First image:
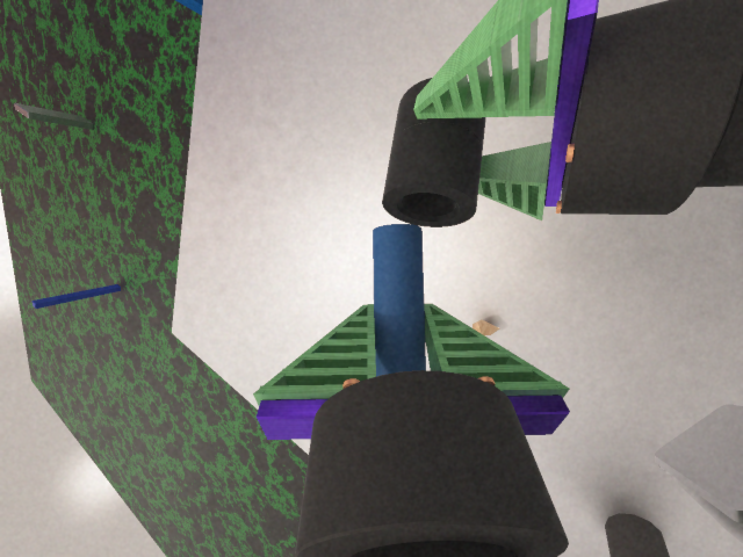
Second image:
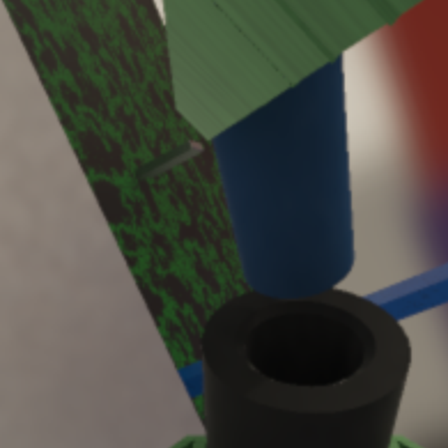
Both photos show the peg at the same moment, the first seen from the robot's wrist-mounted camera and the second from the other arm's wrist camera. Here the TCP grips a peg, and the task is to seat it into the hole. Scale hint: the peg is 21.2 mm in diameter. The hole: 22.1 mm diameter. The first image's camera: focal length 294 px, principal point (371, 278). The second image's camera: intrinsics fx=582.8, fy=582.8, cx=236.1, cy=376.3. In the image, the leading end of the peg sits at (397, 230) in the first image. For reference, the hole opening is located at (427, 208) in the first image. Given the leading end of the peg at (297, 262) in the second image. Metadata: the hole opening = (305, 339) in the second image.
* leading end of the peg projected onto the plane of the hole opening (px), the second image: (294, 301)
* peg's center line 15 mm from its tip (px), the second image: (287, 191)

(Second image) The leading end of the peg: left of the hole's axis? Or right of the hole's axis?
left

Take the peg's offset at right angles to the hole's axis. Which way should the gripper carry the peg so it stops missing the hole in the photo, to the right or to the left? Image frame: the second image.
It should carry it to the right.

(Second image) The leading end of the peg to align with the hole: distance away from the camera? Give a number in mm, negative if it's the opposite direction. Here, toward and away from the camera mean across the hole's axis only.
-12
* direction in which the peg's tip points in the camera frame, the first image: [-0.01, -1.00, 0.08]
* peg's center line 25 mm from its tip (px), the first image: (398, 288)
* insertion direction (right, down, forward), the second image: [0.00, 0.75, 0.66]
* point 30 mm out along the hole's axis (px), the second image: (320, 180)
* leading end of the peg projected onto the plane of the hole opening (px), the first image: (400, 211)

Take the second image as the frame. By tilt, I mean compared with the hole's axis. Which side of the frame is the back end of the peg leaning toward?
Left

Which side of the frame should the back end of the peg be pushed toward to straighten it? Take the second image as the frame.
Right
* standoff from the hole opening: 9 mm

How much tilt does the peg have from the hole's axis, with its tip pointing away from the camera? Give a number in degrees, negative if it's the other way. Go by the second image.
7

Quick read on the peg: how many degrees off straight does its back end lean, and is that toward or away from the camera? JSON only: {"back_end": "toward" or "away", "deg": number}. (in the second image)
{"back_end": "toward", "deg": 7}
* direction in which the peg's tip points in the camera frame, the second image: [0.19, 0.67, 0.72]
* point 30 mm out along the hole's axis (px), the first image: (417, 278)

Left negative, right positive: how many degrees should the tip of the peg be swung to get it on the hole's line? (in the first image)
10°

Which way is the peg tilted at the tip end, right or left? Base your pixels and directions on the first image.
Left
